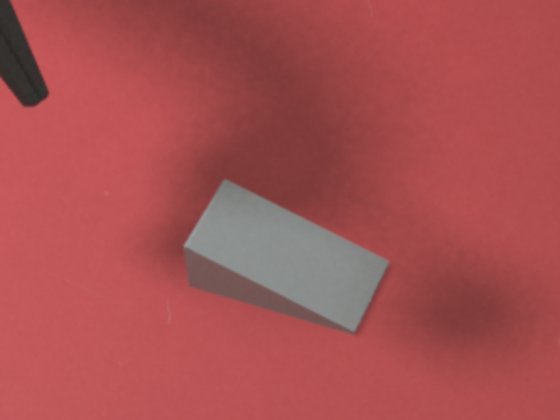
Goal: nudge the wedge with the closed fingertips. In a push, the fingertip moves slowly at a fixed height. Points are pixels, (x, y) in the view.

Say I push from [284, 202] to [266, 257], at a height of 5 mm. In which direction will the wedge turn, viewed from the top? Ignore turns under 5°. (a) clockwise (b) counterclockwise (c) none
c
